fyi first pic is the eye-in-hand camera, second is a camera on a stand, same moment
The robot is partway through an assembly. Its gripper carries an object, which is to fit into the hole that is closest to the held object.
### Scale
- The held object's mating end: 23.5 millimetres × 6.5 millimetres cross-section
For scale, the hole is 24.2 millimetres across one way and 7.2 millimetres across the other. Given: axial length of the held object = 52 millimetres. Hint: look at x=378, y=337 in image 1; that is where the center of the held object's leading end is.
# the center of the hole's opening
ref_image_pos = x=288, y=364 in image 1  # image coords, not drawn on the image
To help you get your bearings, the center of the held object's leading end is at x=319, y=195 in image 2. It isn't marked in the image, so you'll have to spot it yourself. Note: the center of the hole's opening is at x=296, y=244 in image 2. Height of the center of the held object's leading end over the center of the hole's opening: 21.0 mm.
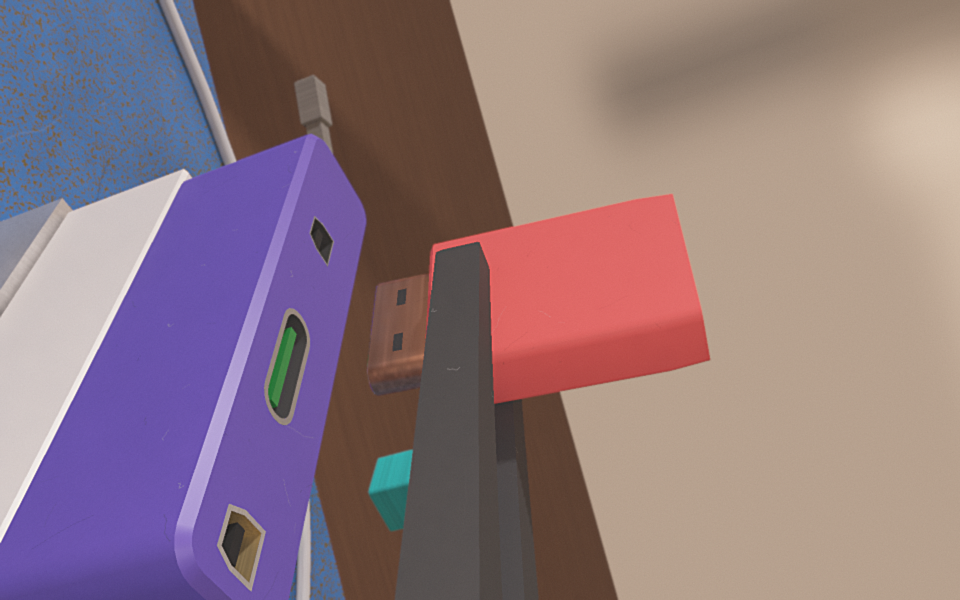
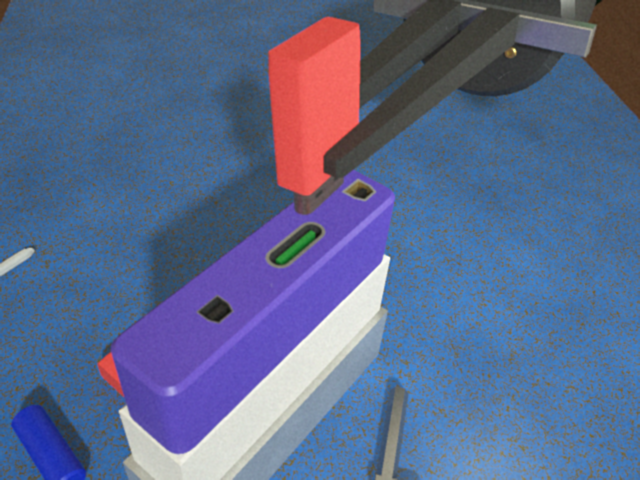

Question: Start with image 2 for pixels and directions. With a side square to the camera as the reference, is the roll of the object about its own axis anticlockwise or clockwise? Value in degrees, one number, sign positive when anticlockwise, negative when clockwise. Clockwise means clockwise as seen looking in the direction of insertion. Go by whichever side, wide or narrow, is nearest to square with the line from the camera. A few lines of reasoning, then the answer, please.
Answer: Across its tip, its midline runs from x=311, y=191 to x=328, y=198
Square to the camera, that would run from x=309, y=195 to x=329, y=194
So it's rolled about 35° clockwise
Answer: -35
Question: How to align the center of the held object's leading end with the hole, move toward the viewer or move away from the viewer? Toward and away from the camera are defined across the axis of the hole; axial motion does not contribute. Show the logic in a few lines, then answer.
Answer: Image 2: tip at x=319, y=195, hole at x=296, y=244
Image 1: tip at x=378, y=337, hole at x=288, y=364
Let g be the gap along the axis, d the offset away from image 2's camera, and s the offset to the right in image 2
s ≈ 6.7 mm
In image 2 it looks 16.1 mm out along the axis: 0.71 g + 0.71 d - 0.02 s = 16.1
In image 1 it looks 15.3 mm out along the axis: 0.88 g - 0.13 d - 0.45 s = 15.3
Solving: g = 21.1 mm, d = 1.8 mm
Answer: Toward
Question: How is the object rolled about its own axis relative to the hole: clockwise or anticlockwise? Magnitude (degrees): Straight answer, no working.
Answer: 4° anticlockwise
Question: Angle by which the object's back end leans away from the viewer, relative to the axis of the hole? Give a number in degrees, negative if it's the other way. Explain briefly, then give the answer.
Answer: Tip at x=319, y=195
50 mm back along its center line: x=315, y=46
If it were straight, that would be at x=331, y=51
The difference has a component of 5.5 px away from the viewer
At about 1.79 px/mm, that's 5.5 / 1.79 = 3.1 mm
Its back end leans asin(3.1 / 50) = 4° that way, so its tip points toward the viewer
Answer: 4
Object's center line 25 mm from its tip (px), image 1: x=521, y=308
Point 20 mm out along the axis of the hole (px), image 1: x=387, y=334
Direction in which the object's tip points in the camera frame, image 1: [-0.96, 0.20, 0.20]
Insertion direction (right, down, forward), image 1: [-0.92, 0.28, 0.26]
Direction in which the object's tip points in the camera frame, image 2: [0.02, 0.76, 0.65]
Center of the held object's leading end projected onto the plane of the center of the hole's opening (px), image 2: x=316, y=241
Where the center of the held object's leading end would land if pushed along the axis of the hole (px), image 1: x=270, y=370
